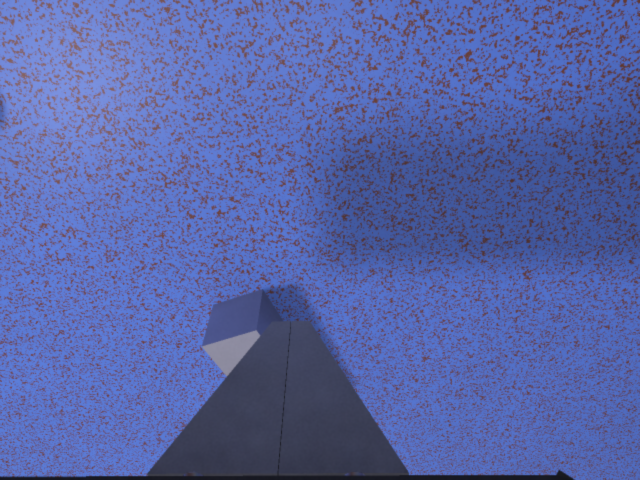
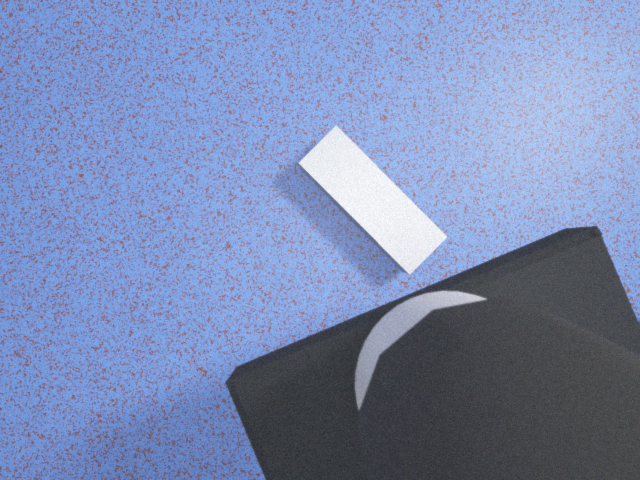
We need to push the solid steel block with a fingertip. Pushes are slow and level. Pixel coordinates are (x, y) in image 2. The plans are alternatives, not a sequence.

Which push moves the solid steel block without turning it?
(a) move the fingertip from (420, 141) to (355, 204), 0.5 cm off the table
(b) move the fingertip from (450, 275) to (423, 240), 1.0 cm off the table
(b)

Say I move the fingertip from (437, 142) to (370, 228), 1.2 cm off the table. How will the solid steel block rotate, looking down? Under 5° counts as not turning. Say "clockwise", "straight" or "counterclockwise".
clockwise

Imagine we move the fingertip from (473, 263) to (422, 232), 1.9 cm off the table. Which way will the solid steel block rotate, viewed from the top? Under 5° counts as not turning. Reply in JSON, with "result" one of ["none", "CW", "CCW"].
{"result": "none"}

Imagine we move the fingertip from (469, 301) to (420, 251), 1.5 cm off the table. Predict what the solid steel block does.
It slides along with almost no turn.

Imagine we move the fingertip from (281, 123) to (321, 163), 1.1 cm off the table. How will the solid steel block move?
It slides along with almost no turn.

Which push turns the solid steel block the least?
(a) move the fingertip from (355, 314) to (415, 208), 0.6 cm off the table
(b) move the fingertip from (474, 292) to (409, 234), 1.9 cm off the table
(b)

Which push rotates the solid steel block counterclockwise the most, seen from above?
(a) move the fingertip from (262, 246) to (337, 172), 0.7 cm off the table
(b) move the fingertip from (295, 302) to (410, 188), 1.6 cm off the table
(b)
